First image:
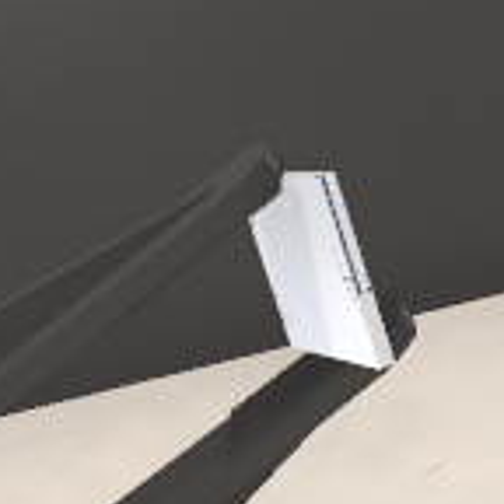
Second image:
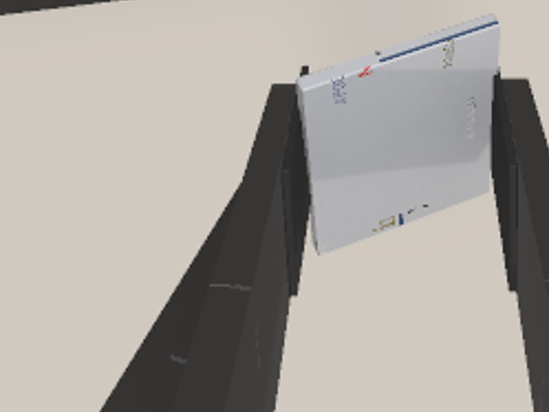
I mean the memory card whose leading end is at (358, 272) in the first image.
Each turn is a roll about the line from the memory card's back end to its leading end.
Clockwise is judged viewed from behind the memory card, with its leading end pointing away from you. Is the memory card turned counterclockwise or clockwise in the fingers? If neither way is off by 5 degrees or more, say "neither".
Counterclockwise

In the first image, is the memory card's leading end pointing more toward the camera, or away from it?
Toward

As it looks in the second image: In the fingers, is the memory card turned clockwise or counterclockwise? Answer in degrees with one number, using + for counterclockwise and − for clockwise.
23

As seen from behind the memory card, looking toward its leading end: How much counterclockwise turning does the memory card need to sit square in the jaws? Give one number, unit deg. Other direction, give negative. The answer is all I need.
-23
